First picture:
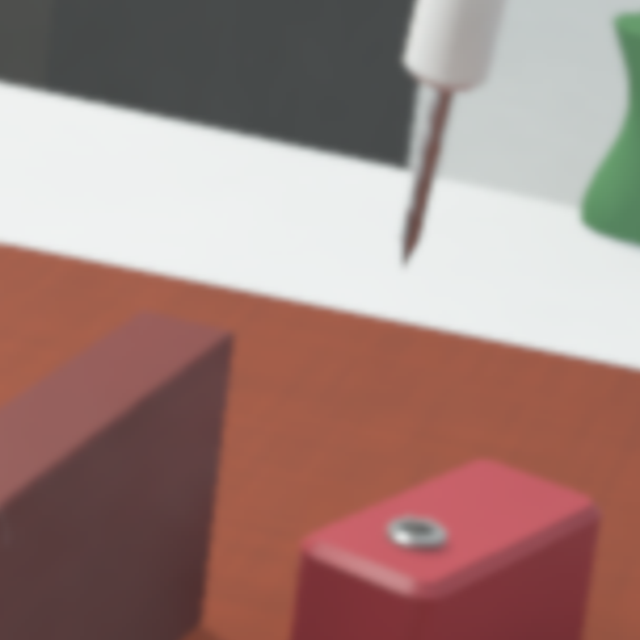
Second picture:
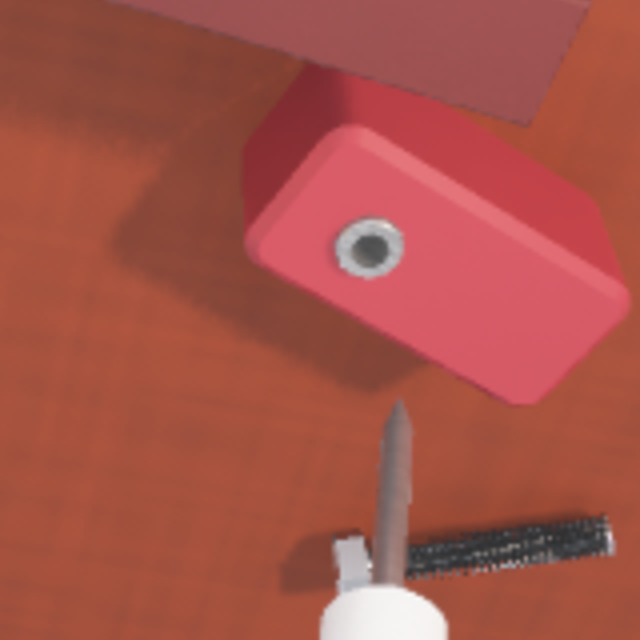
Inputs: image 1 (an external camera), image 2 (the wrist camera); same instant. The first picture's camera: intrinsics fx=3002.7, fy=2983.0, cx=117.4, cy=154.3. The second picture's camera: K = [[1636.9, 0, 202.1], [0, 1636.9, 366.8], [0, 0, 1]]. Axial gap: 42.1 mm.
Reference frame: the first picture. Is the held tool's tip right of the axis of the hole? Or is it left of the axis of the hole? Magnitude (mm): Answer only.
7.3 mm left

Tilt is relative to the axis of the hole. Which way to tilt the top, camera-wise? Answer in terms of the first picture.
Away from the camera.

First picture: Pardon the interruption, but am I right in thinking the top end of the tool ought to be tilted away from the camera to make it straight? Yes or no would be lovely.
Yes

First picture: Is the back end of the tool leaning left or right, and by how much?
Right, 5°

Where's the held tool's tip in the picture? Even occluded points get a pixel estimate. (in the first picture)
(403, 269)

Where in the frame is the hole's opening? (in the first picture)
(417, 528)

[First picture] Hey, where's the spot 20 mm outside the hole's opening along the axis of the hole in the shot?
(433, 409)

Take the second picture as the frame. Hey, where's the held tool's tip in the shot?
(399, 399)

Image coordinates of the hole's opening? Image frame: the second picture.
(369, 251)

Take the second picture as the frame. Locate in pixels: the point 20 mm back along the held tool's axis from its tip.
(390, 527)

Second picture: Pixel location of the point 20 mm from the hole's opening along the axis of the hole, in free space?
(382, 337)

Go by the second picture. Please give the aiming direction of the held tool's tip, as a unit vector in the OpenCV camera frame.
[0.14, -0.66, 0.74]

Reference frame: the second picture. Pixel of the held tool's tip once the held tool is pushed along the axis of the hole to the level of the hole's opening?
(369, 205)

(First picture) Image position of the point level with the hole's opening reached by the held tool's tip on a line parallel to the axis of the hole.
(370, 524)
